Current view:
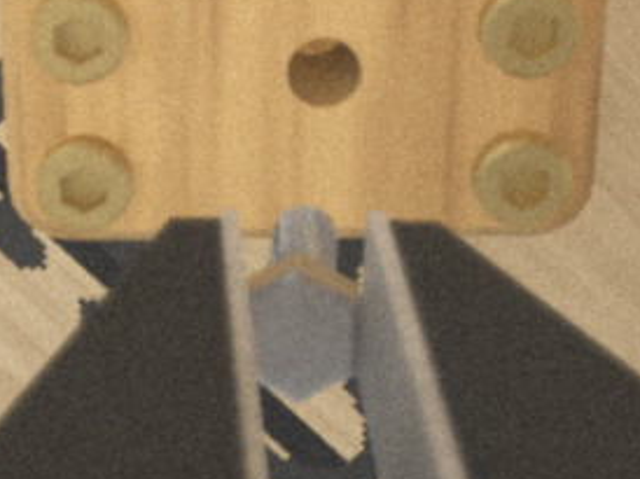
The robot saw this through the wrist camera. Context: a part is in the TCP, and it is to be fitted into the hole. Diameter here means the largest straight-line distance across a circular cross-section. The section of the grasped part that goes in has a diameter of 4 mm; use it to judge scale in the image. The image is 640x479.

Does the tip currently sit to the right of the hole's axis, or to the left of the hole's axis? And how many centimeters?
left, 0.32 cm
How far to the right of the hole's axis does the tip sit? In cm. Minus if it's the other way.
-0.32
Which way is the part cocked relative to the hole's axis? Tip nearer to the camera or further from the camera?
further
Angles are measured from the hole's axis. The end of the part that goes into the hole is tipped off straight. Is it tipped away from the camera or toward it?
away
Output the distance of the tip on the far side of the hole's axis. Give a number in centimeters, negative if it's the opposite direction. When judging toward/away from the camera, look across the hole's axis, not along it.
0.63
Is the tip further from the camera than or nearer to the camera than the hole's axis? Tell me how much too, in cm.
further, 0.63 cm
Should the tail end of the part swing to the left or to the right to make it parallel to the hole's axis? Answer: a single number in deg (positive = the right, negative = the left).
3
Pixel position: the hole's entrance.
(324, 72)
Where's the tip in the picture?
(304, 234)
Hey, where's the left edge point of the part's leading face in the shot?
(273, 240)
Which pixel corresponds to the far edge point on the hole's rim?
(330, 106)
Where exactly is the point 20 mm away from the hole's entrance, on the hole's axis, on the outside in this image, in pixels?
(353, 196)
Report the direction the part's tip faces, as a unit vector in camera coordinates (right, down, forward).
[0.13, -0.14, 0.98]
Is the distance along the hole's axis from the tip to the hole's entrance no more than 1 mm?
no
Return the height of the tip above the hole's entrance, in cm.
1.07 cm
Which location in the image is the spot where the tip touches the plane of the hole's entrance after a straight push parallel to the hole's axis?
(293, 166)
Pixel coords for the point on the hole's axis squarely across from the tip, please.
(338, 133)
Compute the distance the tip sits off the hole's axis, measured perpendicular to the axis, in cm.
0.71 cm
